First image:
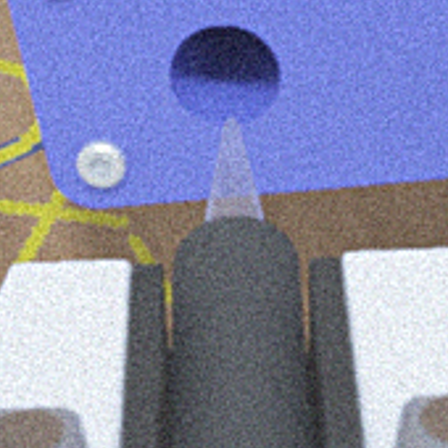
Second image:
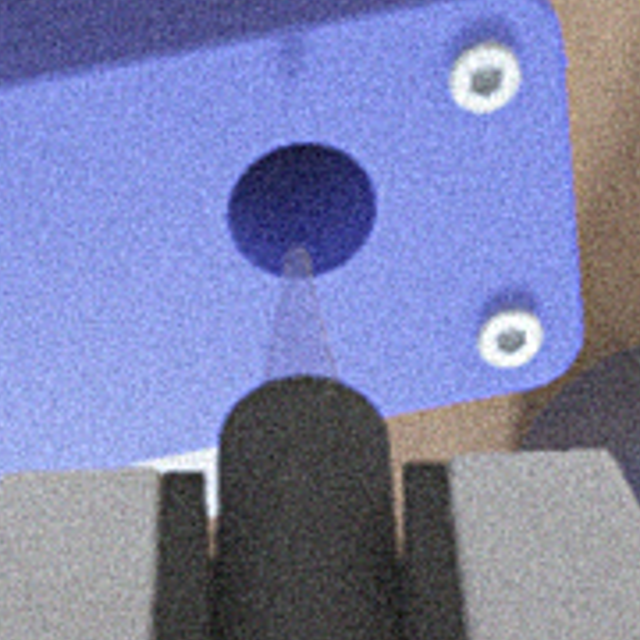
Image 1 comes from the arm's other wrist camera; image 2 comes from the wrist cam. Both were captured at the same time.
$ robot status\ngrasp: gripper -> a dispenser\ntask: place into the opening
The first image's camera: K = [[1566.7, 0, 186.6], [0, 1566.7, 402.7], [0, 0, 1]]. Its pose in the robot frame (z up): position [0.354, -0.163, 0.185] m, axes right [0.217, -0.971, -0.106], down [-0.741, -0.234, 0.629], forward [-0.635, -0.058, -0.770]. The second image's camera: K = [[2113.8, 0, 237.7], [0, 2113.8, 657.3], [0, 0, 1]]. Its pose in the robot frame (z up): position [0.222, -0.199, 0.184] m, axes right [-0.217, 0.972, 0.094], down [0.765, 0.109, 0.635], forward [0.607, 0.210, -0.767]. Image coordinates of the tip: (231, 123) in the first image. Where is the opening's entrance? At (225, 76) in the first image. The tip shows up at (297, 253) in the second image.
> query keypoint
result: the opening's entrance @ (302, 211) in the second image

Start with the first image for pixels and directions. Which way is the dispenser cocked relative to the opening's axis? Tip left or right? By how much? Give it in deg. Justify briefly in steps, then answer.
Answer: Tip at (231, 123)
30 mm back along its center line: (237, 324)
If it were straight, that would be at (197, 321)
The difference has a component of 40.0 px right
At about 13.45 px/mm, that's 40.0 / 13.45 = 3.0 mm
Its rear end leans asin(3.0 / 30) = 6° that way, so its tip points left
=> 6 degrees left
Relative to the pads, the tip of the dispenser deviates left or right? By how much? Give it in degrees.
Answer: 0 degrees
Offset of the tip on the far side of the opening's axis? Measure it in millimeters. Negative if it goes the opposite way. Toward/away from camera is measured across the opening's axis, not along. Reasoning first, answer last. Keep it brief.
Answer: The first image: tip at (231, 123), opening at (225, 76)
The second image: tip at (297, 253), opening at (302, 211)
Let g be the gap along the axis, d the offset away from the first image's camera, and s the offset to the right in the first image
s ≈ 1.3 mm
In the first image it looks 3.9 mm out along the axis: 0.47 g + 0.88 d - 0.01 s = 3.9
In the second image it looks 2.5 mm out along the axis: 0.48 g - 0.82 d - 0.32 s = 2.5
Solving: g = 7.1 mm, d = 0.6 mm
=> 0.6
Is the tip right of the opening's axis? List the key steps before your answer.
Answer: Tip at (231, 123), opening at (225, 76)
Gap along the axis ≈ 7.2 mm
Pushed straight in, it lands at (237, 85)
Its miss has a component of 14.1 px right
Scale that way ≈ 10.81 px/mm
Offset = 14.1 / 10.81 = 1.3 mm
=> Yes
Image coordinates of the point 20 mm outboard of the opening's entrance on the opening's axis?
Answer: (203, 190)
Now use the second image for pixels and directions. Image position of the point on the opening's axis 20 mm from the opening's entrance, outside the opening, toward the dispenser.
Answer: (340, 366)
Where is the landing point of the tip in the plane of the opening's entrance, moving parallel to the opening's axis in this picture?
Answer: (284, 201)
